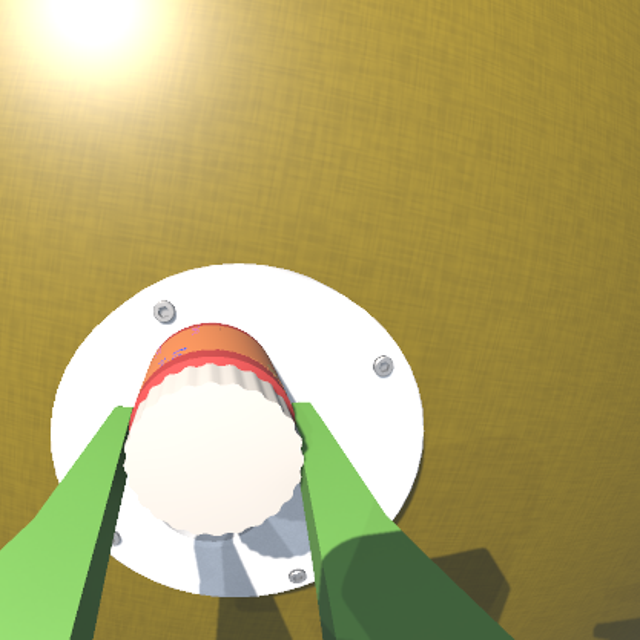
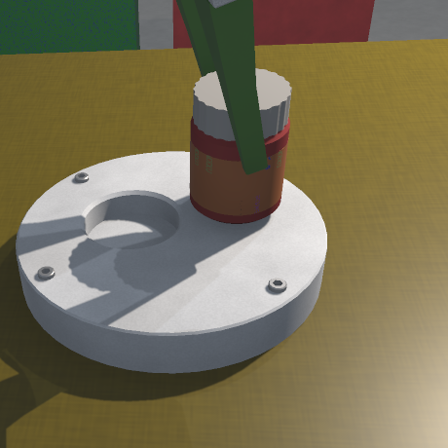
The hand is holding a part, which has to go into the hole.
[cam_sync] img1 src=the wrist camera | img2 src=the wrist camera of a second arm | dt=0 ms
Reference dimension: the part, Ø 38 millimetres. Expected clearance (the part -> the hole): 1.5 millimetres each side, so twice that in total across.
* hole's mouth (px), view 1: [210, 498]
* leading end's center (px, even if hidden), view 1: [210, 382]
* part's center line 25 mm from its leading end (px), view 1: [212, 415]
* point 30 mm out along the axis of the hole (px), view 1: [207, 554]
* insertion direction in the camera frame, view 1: [0.02, -0.10, 0.99]
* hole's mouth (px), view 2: [131, 218]
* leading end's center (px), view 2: [234, 199]
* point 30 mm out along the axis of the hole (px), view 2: [127, 155]
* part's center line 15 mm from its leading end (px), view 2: [236, 169]
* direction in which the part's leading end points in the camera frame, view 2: [0.08, 0.74, 0.67]
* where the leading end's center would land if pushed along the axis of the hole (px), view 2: [234, 207]
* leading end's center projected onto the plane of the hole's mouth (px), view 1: [211, 378]

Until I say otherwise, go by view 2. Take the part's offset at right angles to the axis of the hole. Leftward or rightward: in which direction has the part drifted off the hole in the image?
Rightward

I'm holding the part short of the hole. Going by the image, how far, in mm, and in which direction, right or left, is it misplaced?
43.6 mm, right

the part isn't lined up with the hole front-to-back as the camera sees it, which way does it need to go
forward, toward the camera

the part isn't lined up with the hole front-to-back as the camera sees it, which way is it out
back, away from the camera

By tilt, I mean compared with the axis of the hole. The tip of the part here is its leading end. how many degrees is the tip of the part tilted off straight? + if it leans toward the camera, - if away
-2°

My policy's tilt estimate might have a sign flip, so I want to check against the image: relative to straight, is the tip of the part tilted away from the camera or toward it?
The tip is tilted away from the camera.
